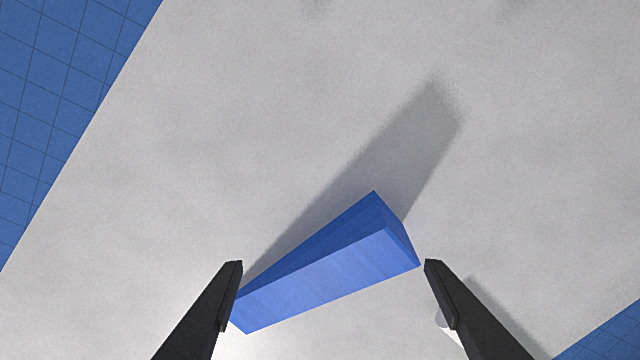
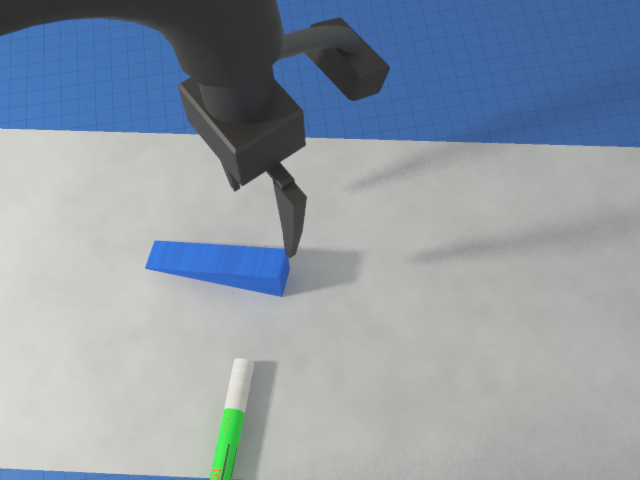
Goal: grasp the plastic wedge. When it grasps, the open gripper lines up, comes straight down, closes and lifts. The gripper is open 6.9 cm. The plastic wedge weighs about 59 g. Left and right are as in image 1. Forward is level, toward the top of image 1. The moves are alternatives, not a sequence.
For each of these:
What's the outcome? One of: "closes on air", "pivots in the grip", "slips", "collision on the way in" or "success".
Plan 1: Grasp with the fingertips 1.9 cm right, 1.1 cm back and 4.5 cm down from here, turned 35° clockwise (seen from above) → success
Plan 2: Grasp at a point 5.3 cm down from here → slips
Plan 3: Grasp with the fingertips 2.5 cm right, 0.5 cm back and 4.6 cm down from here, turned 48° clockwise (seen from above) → success
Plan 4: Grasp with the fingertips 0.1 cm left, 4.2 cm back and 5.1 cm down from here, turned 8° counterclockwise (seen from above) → collision on the way in
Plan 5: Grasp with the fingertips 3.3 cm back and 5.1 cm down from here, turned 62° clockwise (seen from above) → success
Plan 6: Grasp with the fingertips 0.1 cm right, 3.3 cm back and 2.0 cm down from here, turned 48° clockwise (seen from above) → closes on air
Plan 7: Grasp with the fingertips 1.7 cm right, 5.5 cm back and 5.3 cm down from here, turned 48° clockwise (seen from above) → collision on the way in
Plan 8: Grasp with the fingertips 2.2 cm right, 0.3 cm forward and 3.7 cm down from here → slips
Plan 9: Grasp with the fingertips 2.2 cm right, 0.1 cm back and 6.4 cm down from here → collision on the way in
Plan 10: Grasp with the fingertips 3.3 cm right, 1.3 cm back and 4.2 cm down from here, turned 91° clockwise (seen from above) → slips
